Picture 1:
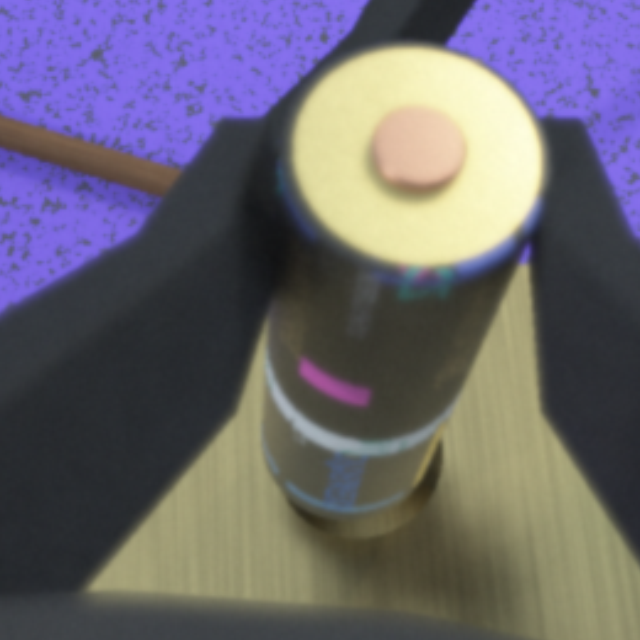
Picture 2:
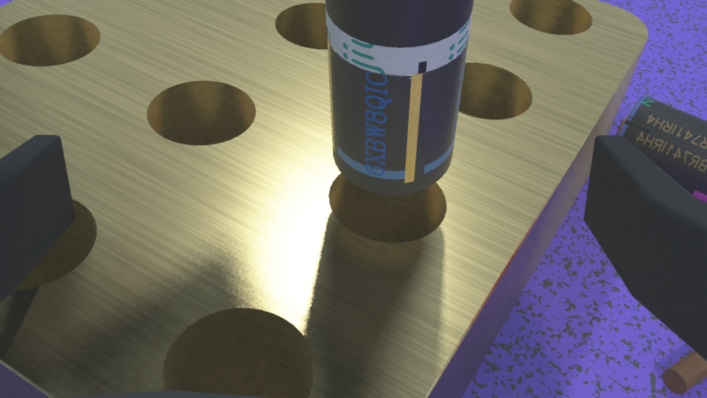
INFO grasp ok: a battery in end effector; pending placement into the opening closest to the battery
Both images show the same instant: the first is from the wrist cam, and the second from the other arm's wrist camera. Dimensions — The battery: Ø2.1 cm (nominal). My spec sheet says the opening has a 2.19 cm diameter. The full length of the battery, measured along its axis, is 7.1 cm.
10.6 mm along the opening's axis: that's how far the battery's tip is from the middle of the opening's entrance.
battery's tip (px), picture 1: [346, 436]
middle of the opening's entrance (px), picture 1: [359, 454]
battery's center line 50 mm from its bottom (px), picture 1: [390, 263]
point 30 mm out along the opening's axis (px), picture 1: [341, 372]
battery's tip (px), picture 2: [392, 150]
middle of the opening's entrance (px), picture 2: [387, 199]
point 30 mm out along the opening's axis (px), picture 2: [409, 60]
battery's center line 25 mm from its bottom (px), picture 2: [397, 35]
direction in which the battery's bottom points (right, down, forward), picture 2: [0.01, 0.64, 0.77]
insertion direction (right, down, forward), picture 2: [-0.08, 0.72, 0.69]
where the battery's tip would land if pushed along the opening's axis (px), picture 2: [385, 194]
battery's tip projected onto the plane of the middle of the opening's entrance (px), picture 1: [352, 462]
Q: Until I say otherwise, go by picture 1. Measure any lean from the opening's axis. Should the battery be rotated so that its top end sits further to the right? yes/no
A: no
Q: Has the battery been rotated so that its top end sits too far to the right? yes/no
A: yes
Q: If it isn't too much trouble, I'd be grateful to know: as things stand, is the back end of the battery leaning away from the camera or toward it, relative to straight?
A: Toward
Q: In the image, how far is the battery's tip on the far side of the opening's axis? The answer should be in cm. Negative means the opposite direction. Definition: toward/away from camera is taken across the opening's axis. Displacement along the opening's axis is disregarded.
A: -0.08
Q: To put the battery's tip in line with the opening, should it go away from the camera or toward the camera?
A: away
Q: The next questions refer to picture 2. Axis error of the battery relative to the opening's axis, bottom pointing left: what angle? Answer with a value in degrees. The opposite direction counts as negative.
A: -4
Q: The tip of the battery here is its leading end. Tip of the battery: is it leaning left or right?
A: Right.
